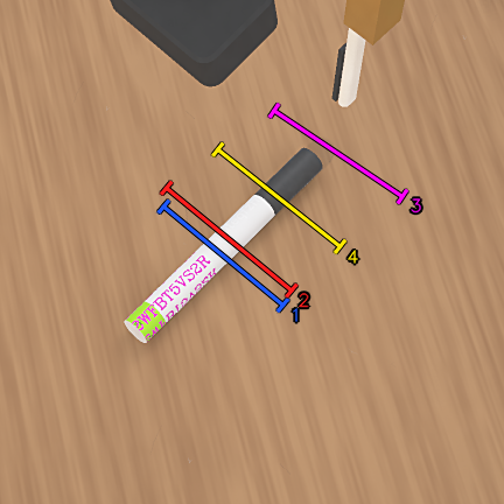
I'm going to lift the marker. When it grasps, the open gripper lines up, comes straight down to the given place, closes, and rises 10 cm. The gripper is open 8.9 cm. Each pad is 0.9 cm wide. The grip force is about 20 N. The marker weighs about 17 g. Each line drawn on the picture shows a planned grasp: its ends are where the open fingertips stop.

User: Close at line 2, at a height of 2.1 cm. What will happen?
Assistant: The fingers miss it, and close on air.
